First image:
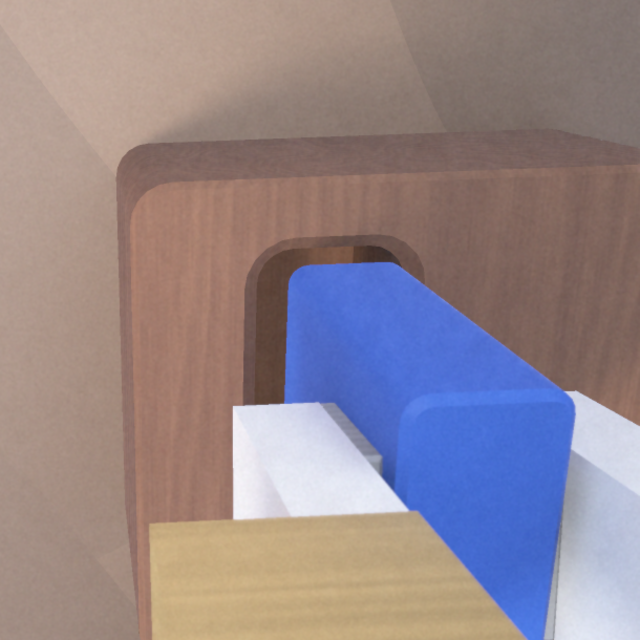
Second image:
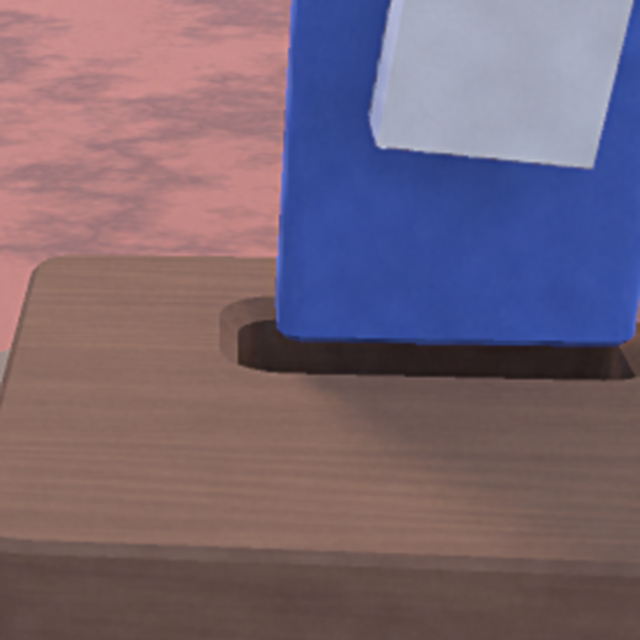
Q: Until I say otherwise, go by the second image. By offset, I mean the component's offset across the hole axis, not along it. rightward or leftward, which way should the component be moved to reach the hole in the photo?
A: leftward
